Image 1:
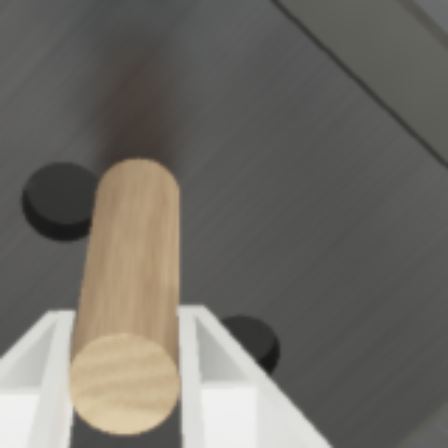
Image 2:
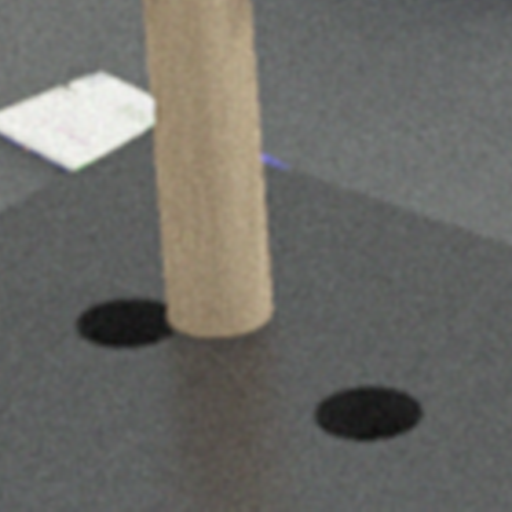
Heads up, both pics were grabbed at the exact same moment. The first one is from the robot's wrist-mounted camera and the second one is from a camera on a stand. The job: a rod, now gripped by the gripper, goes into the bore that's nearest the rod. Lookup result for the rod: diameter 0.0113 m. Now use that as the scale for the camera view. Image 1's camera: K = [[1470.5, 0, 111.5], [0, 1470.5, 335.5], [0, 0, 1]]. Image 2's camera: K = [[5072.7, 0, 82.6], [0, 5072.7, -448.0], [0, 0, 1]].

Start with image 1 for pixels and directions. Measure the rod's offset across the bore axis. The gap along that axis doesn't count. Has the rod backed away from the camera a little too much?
No

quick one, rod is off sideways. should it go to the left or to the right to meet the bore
to the left

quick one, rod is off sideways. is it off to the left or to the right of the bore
to the right
